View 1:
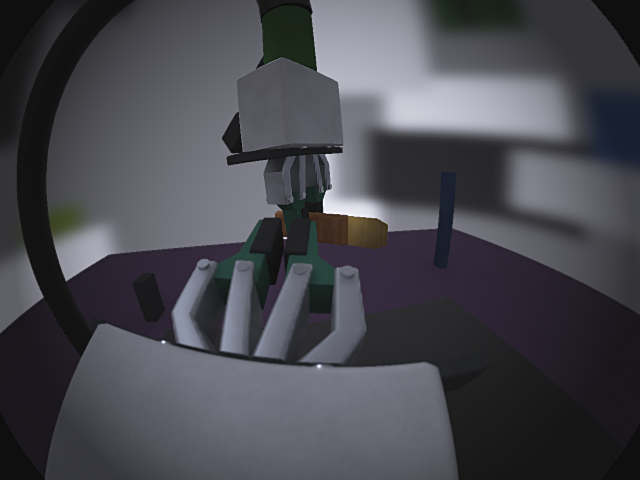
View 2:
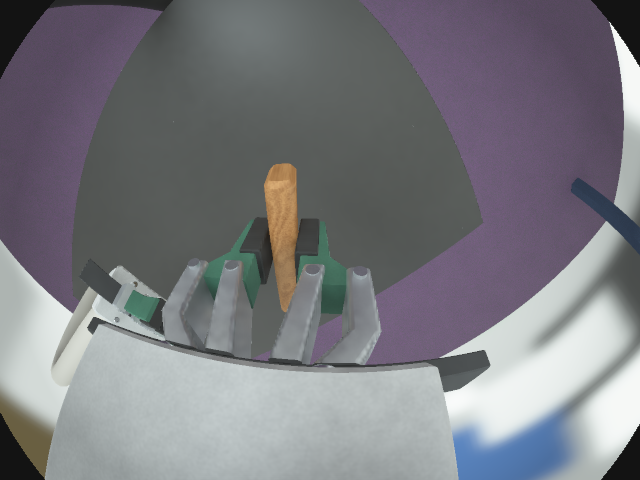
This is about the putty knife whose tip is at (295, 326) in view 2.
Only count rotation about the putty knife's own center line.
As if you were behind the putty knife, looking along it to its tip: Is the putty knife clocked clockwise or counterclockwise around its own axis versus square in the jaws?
Counterclockwise
